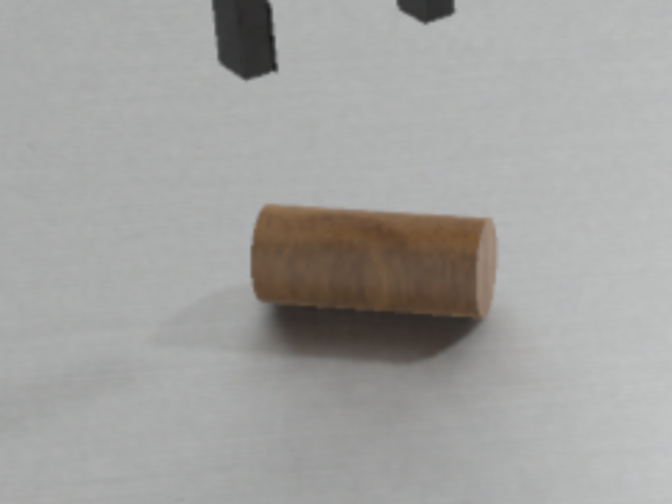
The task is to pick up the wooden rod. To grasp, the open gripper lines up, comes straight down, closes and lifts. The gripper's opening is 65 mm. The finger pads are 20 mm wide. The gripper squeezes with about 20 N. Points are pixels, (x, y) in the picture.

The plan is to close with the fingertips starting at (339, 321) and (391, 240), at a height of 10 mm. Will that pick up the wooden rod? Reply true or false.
true
